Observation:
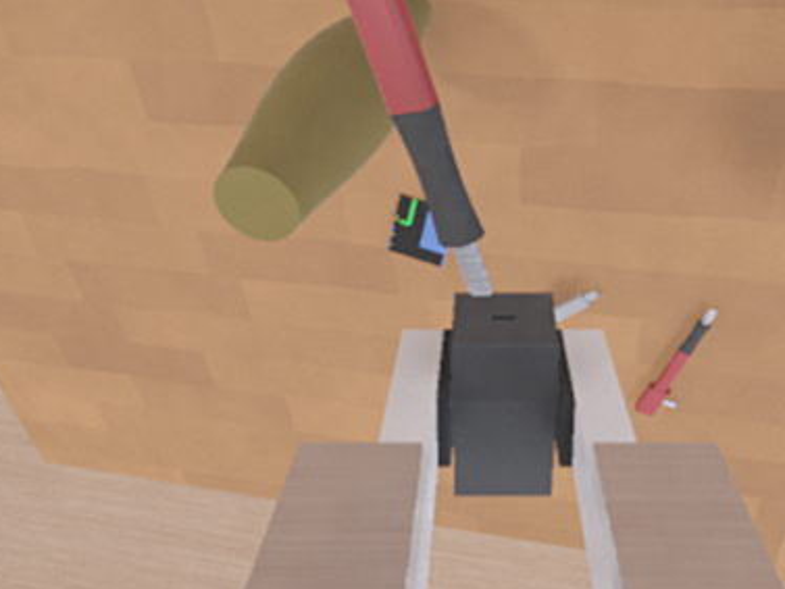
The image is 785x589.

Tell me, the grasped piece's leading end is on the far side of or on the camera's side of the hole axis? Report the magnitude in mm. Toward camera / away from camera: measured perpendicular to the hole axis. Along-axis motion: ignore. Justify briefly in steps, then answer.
Leading end at (481, 293), hole at (504, 316)
Gap along the axis ≈ 10.3 mm
Pushed straight in, it lands at (481, 347)
Its miss has a component of 31.1 px towards the camera
Scale that way ≈ 4.03 px/mm
Offset = 31.1 / 4.03 = 7.7 mm
Answer: 7.7 mm to the camera's side
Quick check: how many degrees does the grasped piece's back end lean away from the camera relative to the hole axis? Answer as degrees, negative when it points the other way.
0
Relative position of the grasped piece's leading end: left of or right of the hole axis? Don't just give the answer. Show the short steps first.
Leading end at (481, 293), hole at (504, 316)
Gap along the axis ≈ 10.3 mm
Pushed straight in, it lands at (481, 347)
Its miss has a component of 22.1 px left
Scale that way ≈ 6.15 px/mm
Offset = 22.1 / 6.15 = 3.6 mm
Answer: Left
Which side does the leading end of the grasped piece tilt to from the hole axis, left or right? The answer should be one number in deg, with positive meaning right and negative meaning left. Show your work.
Leading end at (481, 293)
30 mm back along its center line: (417, 116)
If it were straight, that would be at (481, 109)
The difference has a component of 63.9 px left
At about 7.46 px/mm, that's 63.9 / 7.46 = 8.6 mm
Its back end leans asin(8.6 / 30) = 17° that way, so its leading end points right
Answer: 17
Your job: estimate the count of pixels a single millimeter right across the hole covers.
6.0
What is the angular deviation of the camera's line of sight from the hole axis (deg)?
52
